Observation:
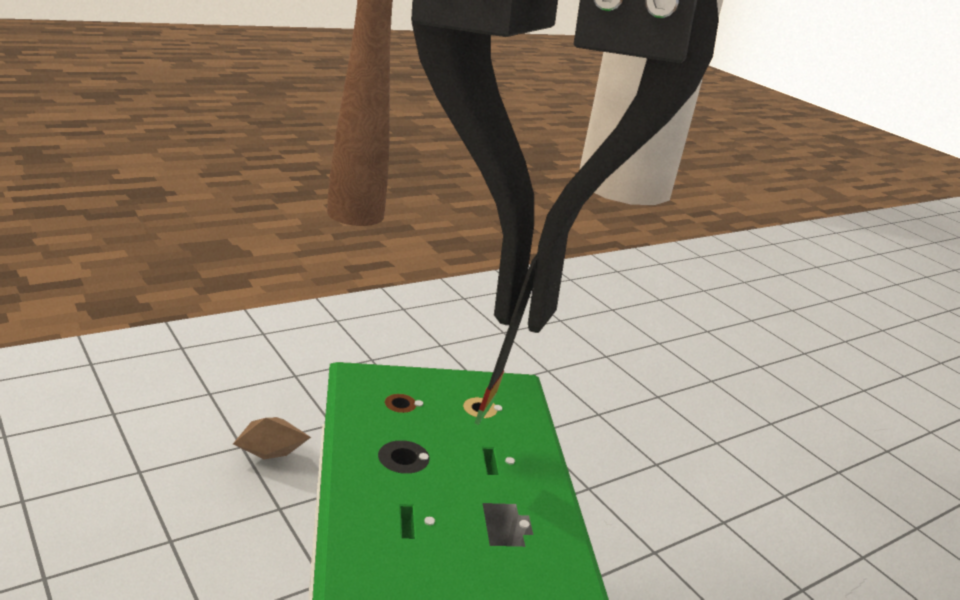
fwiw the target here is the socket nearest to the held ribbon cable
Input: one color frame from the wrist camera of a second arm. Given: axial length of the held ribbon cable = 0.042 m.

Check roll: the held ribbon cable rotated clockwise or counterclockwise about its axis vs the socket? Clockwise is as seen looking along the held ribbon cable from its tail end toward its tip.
clockwise

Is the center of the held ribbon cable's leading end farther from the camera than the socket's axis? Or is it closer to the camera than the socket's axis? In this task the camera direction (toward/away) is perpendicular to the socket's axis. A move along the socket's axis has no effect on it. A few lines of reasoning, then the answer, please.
Tip at [483, 413], socket at [490, 460]
Gap along the axis ≈ 13.8 mm
Pushed straight in, it lands at [474, 464]
Its miss has a component of 7.3 px closer to the camera
Scale that way ≈ 2.84 px/mm
Offset = 7.3 / 2.84 = 2.6 mm
=> closer

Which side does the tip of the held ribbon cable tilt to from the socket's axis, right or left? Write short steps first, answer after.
Tip at [483, 413]
30 mm back along its center line: [522, 303]
If it were straight, that would be at [507, 289]
The difference has a component of 17.5 px right
At about 5.16 px/mm, that's 17.5 / 5.16 = 3.4 mm
Its tail end leans asin(3.4 / 30) = 7° that way, so its tip points left
=> left

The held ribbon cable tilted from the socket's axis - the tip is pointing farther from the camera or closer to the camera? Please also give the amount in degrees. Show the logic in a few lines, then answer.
Tip at [483, 413]
30 mm back along its center line: [522, 303]
If it were straight, that would be at [507, 289]
The difference has a component of 9.4 px closer to the camera
At about 2.33 px/mm, that's 9.4 / 2.33 = 4.0 mm
Its tail end leans asin(4.0 / 30) = 8° that way, so its tip points farther from the camera
=> farther, 8 deg

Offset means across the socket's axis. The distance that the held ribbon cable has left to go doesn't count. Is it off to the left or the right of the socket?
left

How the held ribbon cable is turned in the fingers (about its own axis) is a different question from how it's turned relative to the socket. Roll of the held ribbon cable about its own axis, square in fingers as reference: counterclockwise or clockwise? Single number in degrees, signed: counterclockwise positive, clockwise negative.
-1
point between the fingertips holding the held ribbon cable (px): [524, 321]
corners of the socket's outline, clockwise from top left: [483, 447], [493, 448], [499, 474], [487, 473]
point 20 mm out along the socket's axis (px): [505, 386]
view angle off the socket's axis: 52 deg
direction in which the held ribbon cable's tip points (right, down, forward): [-0.24, 0.78, 0.58]
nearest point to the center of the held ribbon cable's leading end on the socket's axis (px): [500, 410]
